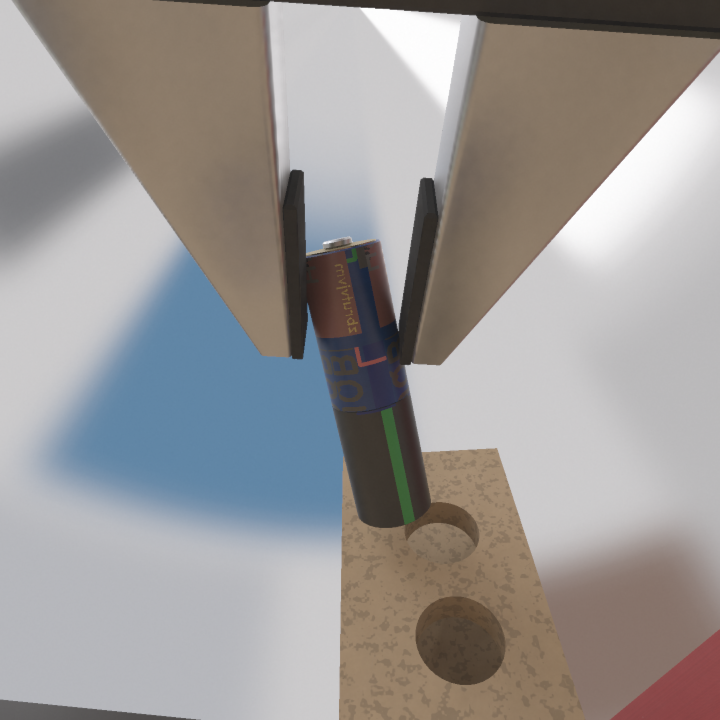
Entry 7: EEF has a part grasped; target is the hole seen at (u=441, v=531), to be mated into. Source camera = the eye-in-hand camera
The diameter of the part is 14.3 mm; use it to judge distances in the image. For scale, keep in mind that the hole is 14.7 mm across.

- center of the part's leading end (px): [394, 507]
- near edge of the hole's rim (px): [442, 563]
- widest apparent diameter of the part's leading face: 74 px
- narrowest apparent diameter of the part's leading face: 40 px
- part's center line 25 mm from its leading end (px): [368, 386]
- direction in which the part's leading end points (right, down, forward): [0.20, 0.94, 0.26]
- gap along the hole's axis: 7.4 mm
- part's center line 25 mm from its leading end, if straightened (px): [390, 406]
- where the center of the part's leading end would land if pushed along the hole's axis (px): [395, 532]

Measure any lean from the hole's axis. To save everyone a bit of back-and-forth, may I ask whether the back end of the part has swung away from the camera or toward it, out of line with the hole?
Away

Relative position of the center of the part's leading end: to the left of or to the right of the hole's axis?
left

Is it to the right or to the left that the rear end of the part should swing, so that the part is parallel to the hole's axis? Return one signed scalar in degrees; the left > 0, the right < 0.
-10

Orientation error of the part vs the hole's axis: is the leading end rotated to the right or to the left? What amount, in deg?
10° right
